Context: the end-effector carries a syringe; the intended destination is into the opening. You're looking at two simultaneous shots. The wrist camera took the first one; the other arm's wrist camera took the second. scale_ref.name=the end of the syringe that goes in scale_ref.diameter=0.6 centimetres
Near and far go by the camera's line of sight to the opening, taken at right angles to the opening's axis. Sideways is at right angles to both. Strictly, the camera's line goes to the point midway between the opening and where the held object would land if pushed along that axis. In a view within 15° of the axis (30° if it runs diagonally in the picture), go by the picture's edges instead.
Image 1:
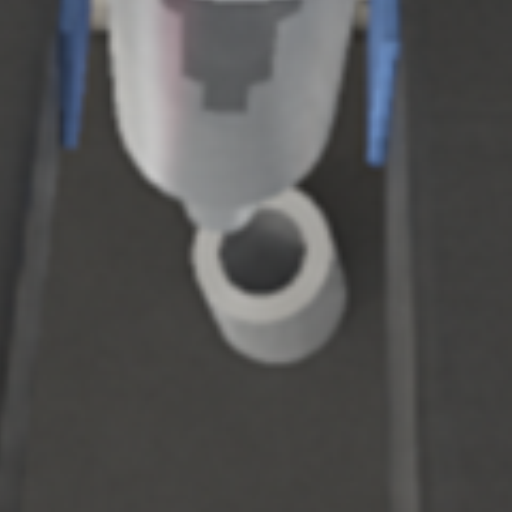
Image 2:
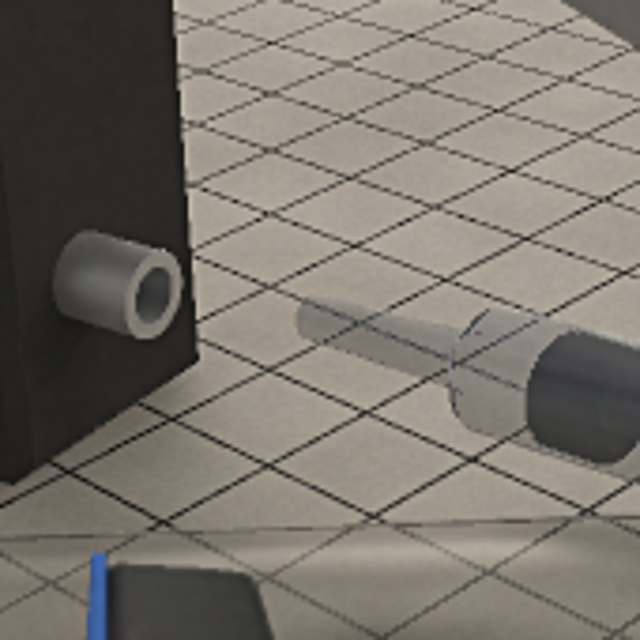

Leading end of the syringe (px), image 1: (220, 195)
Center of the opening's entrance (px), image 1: (262, 251)
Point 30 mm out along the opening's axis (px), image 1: (203, 103)
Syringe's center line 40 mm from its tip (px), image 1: (229, 15)
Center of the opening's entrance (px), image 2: (153, 295)
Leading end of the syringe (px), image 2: (311, 316)
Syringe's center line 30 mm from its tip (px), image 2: (540, 383)
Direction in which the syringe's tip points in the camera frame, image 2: [-0.64, -0.16, 0.76]
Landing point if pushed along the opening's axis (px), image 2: (151, 271)
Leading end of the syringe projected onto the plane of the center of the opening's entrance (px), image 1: (260, 293)

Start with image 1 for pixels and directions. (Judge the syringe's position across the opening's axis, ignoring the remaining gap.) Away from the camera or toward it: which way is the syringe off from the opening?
toward

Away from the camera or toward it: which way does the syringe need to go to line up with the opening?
away

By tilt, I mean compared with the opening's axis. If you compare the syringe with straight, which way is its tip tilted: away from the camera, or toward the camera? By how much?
Away from the camera, 8 degrees

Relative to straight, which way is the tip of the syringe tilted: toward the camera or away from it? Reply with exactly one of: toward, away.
away

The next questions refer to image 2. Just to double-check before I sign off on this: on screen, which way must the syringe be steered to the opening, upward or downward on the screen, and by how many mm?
Downward, 2.5 mm

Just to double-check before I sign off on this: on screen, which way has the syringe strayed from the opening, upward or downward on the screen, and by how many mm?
Upward, 2.5 mm
